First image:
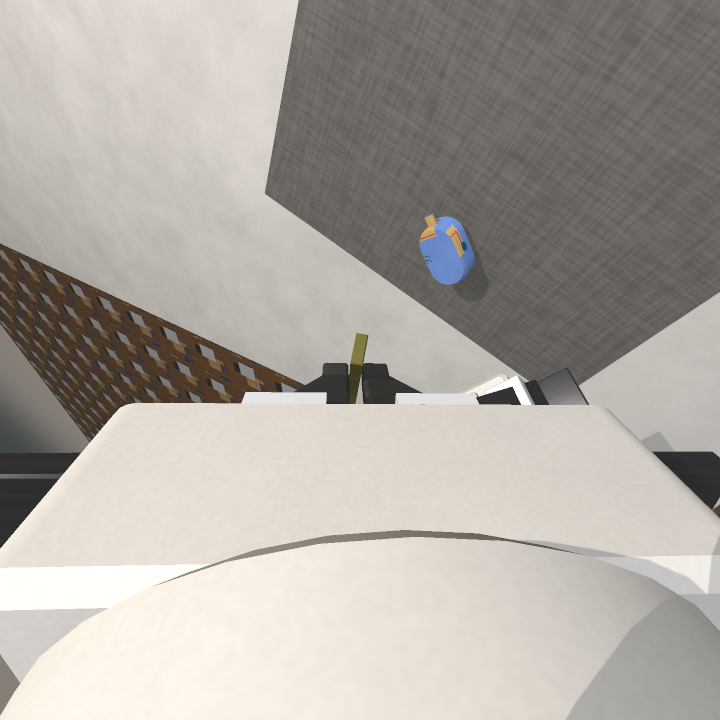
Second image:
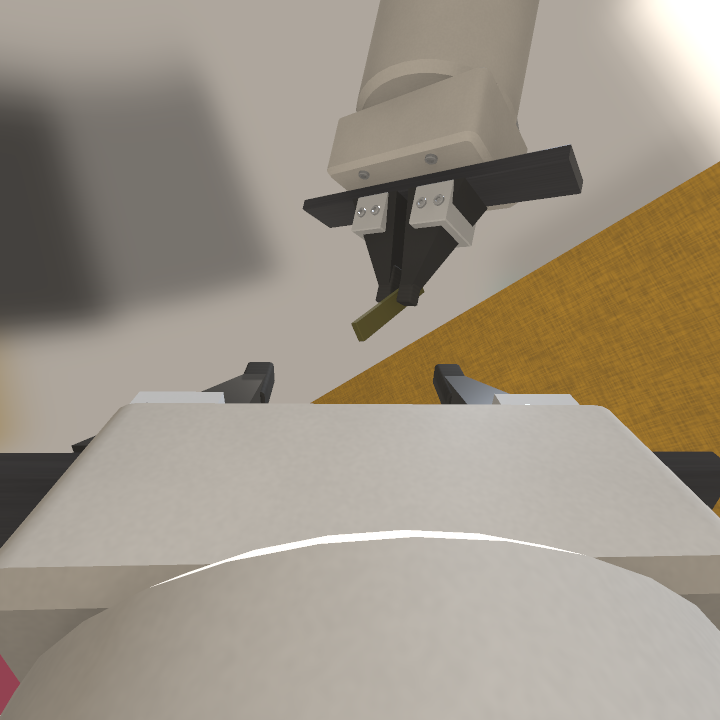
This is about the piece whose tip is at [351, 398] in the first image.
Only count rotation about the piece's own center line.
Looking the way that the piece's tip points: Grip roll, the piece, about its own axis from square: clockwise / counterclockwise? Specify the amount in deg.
clockwise, 11°
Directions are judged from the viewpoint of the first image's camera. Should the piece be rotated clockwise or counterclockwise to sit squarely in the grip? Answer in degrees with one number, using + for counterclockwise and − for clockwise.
+11
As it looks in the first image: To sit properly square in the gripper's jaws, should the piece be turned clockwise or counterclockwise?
counterclockwise
